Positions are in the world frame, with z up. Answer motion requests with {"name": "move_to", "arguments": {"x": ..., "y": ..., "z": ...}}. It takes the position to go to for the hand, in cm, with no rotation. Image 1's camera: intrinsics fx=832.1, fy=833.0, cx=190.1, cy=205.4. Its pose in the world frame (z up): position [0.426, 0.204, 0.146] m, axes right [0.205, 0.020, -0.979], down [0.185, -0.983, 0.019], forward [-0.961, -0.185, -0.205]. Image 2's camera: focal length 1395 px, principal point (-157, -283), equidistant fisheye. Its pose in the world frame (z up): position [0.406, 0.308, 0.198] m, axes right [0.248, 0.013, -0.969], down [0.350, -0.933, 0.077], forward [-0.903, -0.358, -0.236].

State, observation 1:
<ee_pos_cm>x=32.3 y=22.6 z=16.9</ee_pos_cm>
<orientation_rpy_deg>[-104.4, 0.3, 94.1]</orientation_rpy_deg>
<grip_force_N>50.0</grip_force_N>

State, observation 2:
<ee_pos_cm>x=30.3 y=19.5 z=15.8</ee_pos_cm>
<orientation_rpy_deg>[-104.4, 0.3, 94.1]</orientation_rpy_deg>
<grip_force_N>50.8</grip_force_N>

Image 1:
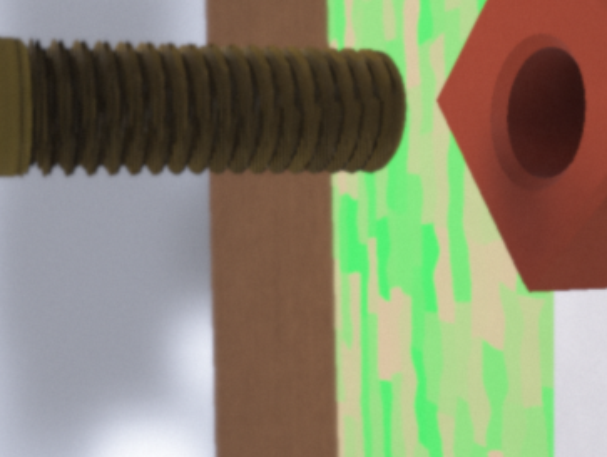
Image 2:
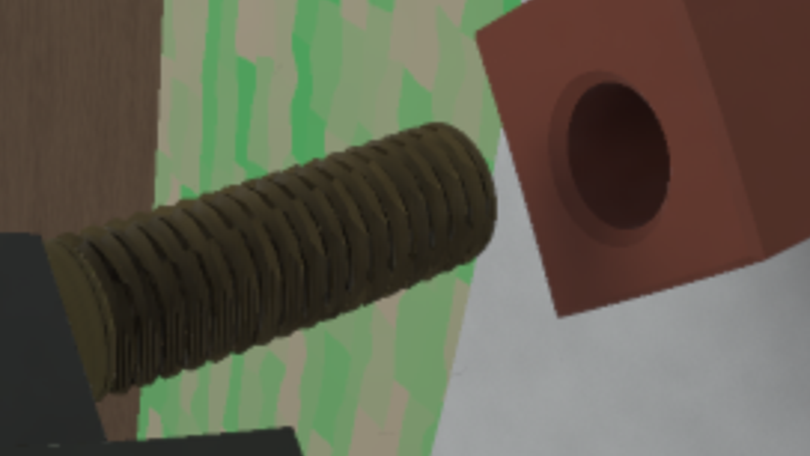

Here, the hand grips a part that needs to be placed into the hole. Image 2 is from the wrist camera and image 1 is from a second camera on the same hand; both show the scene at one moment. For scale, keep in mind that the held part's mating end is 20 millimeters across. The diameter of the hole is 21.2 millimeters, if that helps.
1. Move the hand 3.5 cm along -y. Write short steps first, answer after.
Now at x=30.3 y=19.5 z=15.8
Move by x=0.0 y=-3.5 z=0.0
x: 30.3 + 0.0 = 30.3
y: 19.5 - 3.5 = 16.0
z: 15.8 + 0.0 = 15.8
=> {"name": "move_to", "arguments": {"x": 30.3, "y": 16.0, "z": 15.8}}

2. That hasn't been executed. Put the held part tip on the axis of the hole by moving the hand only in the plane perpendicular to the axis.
{"name": "move_to", "arguments": {"x": 30.7, "y": 19.5, "z": 15.8}}

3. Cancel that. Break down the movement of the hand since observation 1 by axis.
x=-2.0 y=-3.1 z=-1.1
